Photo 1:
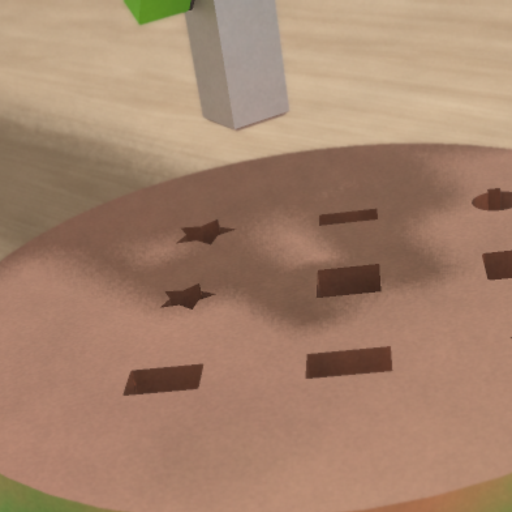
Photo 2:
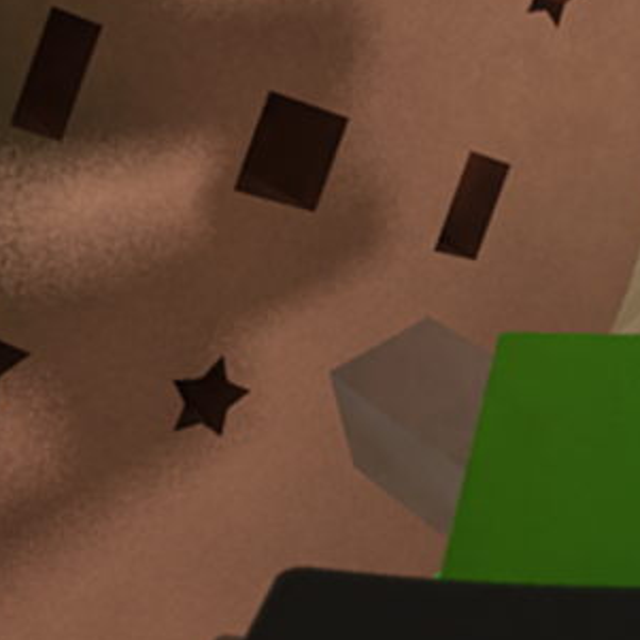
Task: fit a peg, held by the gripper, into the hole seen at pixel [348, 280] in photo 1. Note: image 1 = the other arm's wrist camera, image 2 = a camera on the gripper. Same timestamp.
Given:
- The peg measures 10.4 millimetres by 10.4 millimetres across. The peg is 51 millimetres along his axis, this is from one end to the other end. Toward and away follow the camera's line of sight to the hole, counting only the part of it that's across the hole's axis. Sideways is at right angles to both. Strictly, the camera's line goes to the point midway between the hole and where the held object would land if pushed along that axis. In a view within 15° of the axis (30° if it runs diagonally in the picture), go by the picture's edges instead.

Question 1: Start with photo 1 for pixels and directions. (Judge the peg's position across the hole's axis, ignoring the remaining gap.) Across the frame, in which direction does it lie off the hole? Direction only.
left
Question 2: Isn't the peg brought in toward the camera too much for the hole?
No
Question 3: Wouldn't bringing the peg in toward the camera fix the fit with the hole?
Yes
